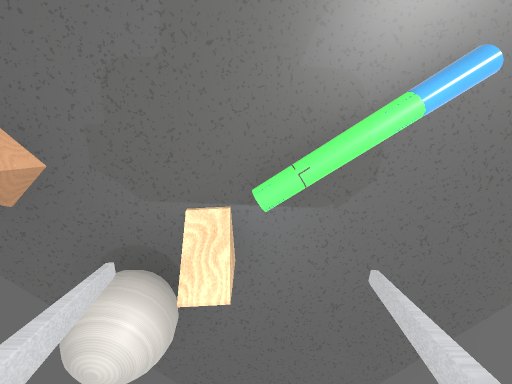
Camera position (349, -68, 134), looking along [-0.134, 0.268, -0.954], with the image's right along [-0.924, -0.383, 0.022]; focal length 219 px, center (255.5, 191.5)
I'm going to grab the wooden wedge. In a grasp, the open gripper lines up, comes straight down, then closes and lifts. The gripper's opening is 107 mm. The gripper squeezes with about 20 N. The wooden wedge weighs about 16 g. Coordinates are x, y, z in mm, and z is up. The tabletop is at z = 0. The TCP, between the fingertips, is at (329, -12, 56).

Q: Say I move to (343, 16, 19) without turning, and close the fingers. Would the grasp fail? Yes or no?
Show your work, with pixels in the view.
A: Open fingertips: (117, 258) and (294, 263)
Their height above the table: 19 mm
Way in: clear.
The fingers overlap it by 13 mm from their tips.
Width at the pads: 28 mm
Once gripped, the pads press on it about 5° from head-on.
Weight: about 16 g
Center of mass: (209, 254), 1 mm horizontally from the middle of where it's gripped
The pads can hold that.
Answer: No
